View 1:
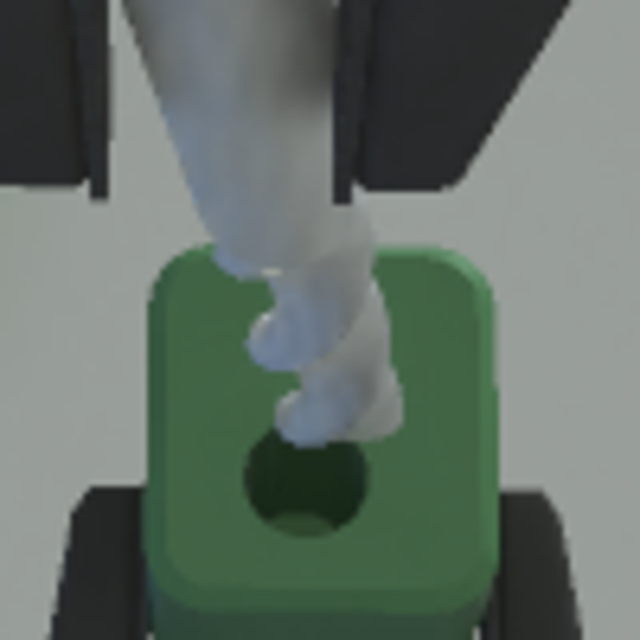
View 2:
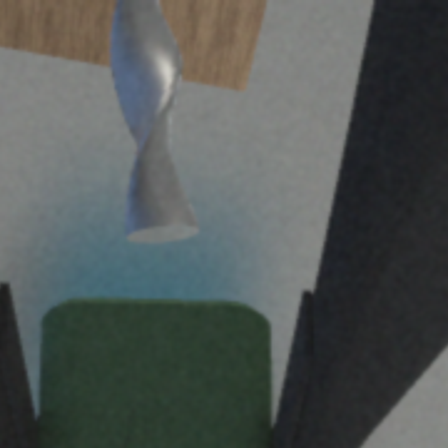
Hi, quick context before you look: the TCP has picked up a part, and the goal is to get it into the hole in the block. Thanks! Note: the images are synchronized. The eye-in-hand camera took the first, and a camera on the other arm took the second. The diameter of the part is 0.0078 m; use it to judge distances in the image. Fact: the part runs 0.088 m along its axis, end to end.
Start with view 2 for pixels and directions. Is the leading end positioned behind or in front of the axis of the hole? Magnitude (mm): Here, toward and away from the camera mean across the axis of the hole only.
0.4 mm behind
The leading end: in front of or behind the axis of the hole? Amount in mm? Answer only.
0.4 mm behind
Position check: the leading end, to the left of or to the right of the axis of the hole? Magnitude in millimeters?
1.7 mm right
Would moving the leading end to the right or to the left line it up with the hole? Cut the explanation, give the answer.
Left
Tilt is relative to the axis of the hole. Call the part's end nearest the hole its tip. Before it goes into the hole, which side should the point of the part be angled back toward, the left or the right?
It should be angled back toward the left.
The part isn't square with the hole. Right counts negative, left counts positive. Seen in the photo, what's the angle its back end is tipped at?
5°
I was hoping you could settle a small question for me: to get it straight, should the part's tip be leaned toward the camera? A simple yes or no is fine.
Yes
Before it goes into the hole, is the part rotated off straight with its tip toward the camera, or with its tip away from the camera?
It's rotated with its tip away from the camera.
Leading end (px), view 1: (339, 413)
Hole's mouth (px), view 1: (306, 477)
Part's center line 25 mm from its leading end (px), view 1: (313, 314)
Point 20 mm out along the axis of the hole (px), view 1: (316, 377)
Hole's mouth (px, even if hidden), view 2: (145, 336)
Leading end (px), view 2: (162, 234)
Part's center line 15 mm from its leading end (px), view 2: (150, 103)
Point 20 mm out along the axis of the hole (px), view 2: (147, 167)
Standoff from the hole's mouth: 12.2 mm
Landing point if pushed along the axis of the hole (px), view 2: (162, 338)
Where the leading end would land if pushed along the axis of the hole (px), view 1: (332, 472)
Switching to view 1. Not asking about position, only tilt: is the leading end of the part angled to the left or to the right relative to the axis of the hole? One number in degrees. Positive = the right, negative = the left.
5
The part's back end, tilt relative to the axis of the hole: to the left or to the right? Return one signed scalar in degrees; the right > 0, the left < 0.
-5
